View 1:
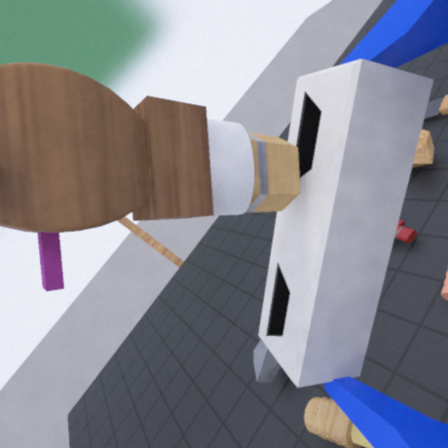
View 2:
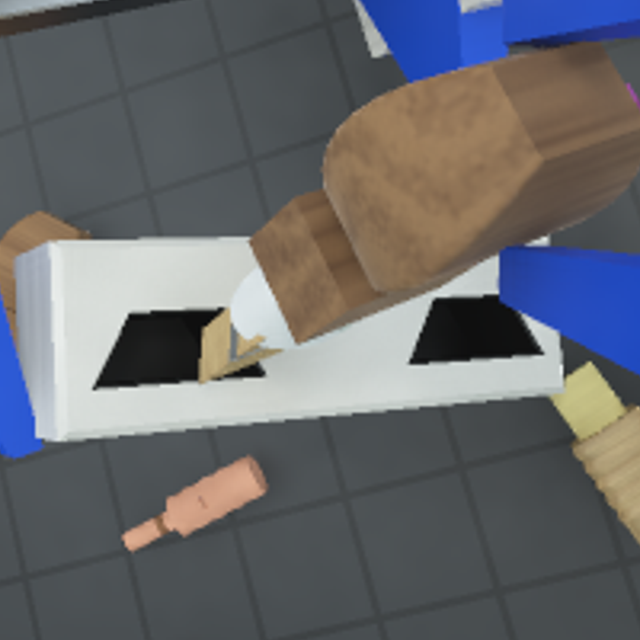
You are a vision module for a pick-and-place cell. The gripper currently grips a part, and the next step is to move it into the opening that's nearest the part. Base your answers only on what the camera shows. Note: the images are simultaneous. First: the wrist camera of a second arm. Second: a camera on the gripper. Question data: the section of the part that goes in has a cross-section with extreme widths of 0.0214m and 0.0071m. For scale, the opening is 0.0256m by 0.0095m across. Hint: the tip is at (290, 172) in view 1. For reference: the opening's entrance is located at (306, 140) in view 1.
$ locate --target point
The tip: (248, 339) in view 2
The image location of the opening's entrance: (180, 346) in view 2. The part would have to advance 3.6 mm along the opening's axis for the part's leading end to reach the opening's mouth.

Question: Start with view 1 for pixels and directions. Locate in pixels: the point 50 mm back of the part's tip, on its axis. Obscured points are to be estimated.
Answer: (104, 161)

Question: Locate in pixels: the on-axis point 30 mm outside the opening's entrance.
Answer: (202, 124)

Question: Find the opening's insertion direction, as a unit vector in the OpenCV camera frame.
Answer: [0.92, 0.02, 0.39]

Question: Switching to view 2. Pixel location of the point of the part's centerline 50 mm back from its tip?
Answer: (432, 200)

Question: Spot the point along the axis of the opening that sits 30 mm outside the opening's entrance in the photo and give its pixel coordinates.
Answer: (268, 339)

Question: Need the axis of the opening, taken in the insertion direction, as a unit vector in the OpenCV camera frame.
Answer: [-0.40, 0.17, 0.90]

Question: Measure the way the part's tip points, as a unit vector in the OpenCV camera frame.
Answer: [-0.39, 0.42, 0.82]

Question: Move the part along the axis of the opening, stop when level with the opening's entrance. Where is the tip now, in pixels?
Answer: (238, 340)

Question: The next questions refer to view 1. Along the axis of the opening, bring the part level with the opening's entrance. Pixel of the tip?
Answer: (301, 173)

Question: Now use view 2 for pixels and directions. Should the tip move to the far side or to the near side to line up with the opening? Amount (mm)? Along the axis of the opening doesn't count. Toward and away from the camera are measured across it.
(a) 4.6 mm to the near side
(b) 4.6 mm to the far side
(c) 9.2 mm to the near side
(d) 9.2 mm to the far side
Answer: c

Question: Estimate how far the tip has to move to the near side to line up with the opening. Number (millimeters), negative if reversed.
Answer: +9.2

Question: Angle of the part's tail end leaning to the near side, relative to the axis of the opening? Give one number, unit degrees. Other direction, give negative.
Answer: -2

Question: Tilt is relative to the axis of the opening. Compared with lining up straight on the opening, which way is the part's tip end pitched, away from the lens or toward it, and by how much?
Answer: Toward the lens, 2°

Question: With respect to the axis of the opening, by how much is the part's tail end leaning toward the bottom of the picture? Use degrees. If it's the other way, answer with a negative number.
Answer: -15

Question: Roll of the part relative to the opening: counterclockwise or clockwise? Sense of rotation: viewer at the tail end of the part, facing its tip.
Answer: counterclockwise

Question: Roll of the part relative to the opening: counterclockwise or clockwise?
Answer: counterclockwise

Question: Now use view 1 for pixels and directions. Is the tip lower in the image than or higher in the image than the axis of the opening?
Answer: lower

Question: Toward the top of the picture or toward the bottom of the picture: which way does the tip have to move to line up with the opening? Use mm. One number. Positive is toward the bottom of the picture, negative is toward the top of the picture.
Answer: -9.2

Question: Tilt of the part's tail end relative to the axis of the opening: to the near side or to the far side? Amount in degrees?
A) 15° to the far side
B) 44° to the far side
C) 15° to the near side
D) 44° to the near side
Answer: C
